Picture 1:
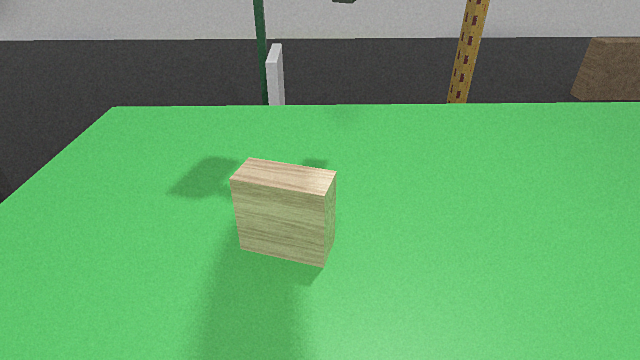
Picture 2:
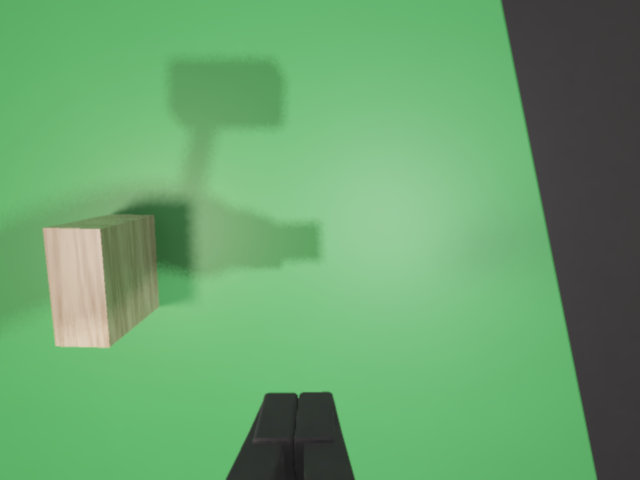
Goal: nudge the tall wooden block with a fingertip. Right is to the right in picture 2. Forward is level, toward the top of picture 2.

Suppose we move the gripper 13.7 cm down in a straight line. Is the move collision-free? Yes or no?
Yes
